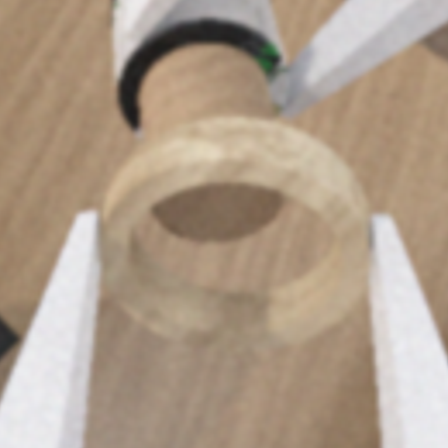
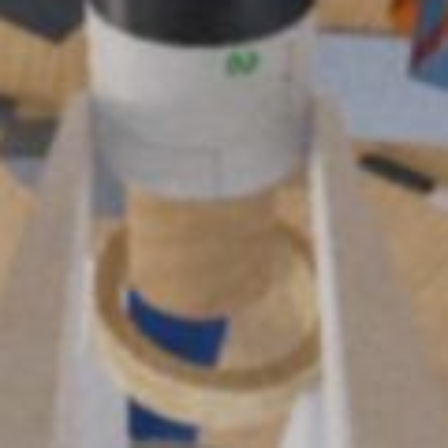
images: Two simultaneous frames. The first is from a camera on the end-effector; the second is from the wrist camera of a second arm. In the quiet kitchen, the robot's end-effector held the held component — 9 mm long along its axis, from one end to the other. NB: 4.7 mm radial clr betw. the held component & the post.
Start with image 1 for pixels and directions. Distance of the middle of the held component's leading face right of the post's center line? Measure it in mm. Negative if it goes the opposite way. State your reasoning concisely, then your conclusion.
Leading end at [236, 220], post at [220, 198]
Gap along the axis ≈ 3.1 mm
Pushed straight on, it lands at [234, 205]
Its miss has a component of 12.7 px right
Scale that way ≈ 6.73 px/mm
Offset = 12.7 / 6.73 = 1.9 mm
=> 1.9
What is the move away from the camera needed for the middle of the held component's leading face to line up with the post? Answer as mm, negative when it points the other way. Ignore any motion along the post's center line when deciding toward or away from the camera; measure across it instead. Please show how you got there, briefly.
Image 1: leading end at [236, 220], post at [220, 198]
Image 2: leading end at [219, 288], post at [201, 274]
Let g be the gap along the axis, d the offset away from image 1's camera, and s the offset to the right in image 1
s ≈ 1.9 mm
In image 1 it looks 3.6 mm out along the axis: 0.68 g + 0.73 d - 0.01 s = 3.6
In image 2 it looks 2.1 mm out along the axis: 0.72 g - 0.51 d + 0.46 s = 2.1
Solving: g = 3.1 mm, d = 2.0 mm
=> -2.0
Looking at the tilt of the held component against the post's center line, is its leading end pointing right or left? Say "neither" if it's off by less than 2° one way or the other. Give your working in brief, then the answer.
Leading end at [236, 220]
10 mm back along its center line: [233, 268]
If it were straight, that would be at [244, 269]
The difference has a component of 11.2 px left
At about 7.13 px/mm, that's 11.2 / 7.13 = 1.6 mm
Its tail end leans asin(1.6 / 10) = 9° that way, so its leading end points right
=> right
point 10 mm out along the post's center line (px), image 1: [227, 245]
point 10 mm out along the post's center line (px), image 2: [201, 320]
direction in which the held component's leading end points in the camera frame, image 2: [0.14, -0.75, -0.65]
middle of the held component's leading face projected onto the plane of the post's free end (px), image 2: [219, 273]
